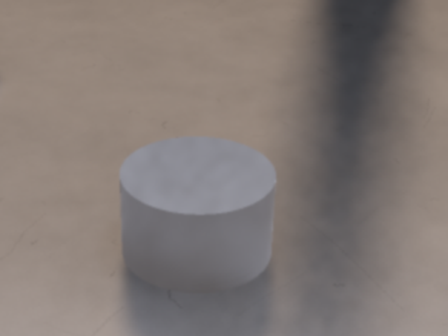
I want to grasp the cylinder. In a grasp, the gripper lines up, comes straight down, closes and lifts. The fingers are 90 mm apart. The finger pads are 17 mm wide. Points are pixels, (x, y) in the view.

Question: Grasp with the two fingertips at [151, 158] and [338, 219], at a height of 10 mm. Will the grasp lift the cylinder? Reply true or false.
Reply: false
